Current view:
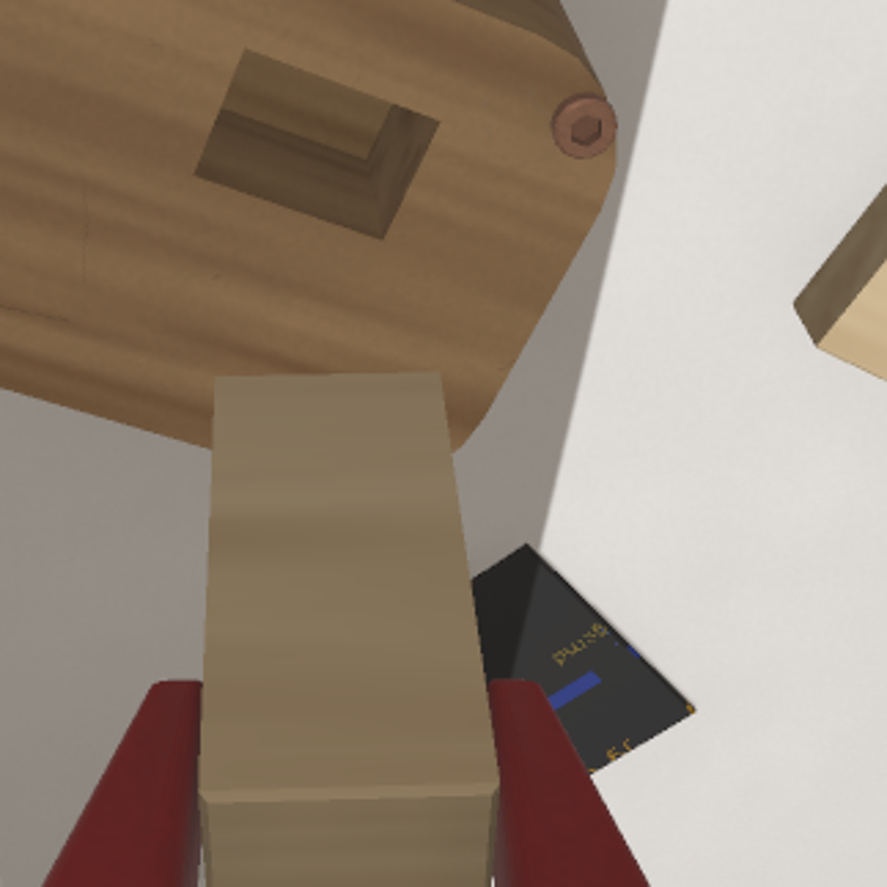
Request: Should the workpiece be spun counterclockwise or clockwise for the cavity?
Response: Clockwise
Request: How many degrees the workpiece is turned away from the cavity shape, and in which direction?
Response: 23° counterclockwise
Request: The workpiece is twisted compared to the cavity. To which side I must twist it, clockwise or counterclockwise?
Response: Clockwise
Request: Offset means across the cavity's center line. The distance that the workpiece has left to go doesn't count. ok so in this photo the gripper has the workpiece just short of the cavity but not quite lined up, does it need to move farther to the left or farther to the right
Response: farther to the right
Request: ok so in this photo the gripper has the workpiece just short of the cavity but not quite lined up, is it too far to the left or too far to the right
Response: too far to the left
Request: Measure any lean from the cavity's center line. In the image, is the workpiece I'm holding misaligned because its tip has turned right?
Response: Yes
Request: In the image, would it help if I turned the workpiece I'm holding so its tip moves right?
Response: No
